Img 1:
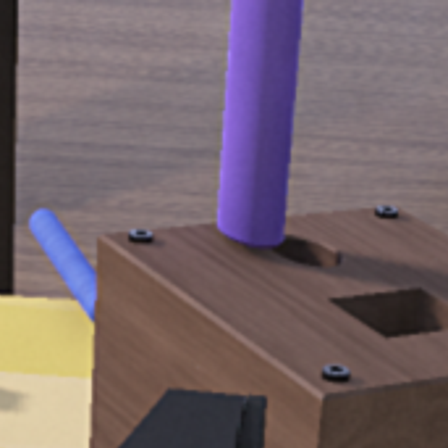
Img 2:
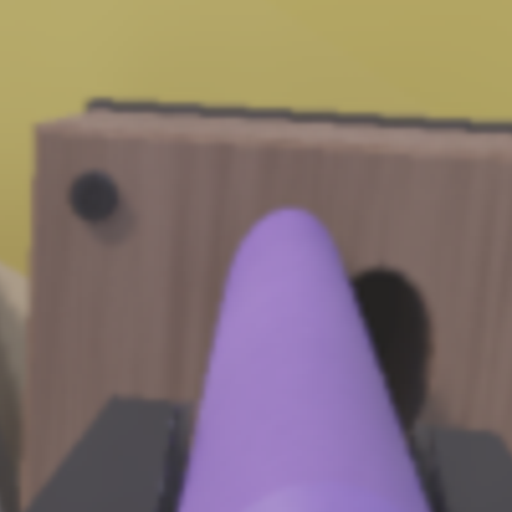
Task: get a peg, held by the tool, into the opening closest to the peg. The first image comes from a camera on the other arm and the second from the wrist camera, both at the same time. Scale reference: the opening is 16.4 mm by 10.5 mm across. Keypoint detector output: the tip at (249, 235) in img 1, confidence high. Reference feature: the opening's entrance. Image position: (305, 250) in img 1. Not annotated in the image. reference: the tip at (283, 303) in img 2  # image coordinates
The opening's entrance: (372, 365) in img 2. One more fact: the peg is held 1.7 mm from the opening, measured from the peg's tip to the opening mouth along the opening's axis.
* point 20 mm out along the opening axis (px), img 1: (316, 132)
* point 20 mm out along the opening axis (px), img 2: (388, 409)
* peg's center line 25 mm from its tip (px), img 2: (285, 350)
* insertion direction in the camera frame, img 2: [0.09, -0.34, 0.94]
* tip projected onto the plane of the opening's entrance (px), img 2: (283, 301)
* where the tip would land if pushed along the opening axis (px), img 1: (249, 245)
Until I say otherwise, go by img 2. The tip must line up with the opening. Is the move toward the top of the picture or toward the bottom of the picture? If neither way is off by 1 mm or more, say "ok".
down
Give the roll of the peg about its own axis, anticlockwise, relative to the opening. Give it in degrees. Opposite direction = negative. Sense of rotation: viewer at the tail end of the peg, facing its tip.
-2
